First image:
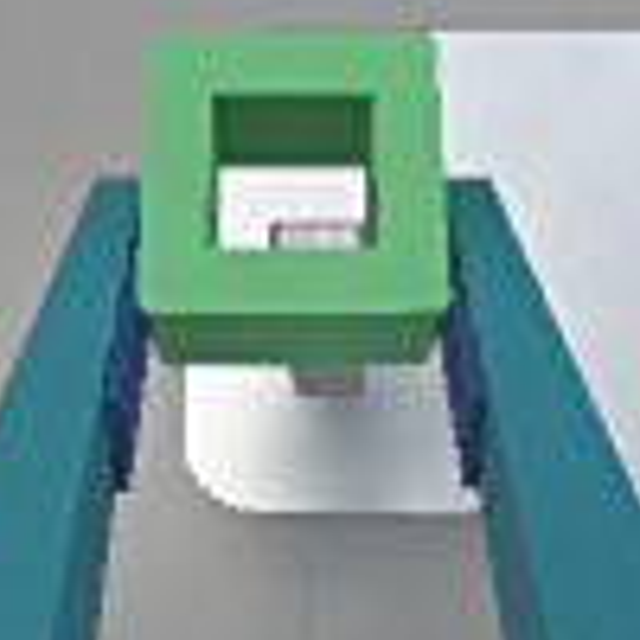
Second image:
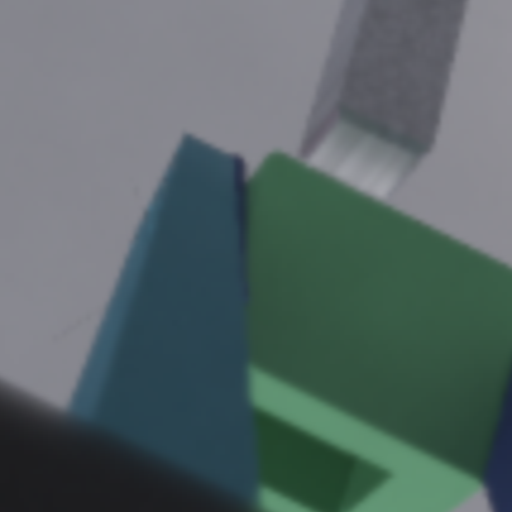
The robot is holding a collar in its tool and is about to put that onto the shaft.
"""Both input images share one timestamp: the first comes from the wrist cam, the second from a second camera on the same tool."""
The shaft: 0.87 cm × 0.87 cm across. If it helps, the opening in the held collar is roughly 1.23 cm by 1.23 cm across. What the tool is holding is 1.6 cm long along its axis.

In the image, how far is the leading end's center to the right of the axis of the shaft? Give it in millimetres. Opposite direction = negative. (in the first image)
-1.7
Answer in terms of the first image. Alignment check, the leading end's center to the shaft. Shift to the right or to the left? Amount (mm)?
right, 1.7 mm
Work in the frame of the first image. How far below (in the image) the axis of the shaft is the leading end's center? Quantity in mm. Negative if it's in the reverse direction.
-0.2
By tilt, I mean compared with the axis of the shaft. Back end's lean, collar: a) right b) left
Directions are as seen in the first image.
a
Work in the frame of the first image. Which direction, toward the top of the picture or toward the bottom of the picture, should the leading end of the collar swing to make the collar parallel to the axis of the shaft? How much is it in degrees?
up, 5.5°
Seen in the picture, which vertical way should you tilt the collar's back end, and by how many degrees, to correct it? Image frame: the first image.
Down, 5.5°
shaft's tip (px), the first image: x=317, y=264
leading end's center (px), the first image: x=293, y=238
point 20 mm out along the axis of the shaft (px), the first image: x=309, y=209
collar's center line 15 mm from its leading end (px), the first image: x=292, y=174
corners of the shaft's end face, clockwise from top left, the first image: x=278, y=226, x=356, y=226, x=356, y=303, x=277, y=303
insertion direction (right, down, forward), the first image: [-0.04, 0.38, 0.92]
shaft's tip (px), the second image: x=362, y=159
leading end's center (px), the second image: x=355, y=267
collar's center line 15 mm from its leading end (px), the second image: x=296, y=445
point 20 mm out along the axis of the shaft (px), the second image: x=304, y=376
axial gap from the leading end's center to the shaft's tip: 9.5 mm
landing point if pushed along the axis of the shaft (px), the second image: x=380, y=169
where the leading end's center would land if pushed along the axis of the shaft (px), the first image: x=298, y=262
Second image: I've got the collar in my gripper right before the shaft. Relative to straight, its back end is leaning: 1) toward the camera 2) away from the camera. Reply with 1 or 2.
2
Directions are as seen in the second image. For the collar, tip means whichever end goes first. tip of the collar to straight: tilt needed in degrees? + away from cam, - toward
+4.7°
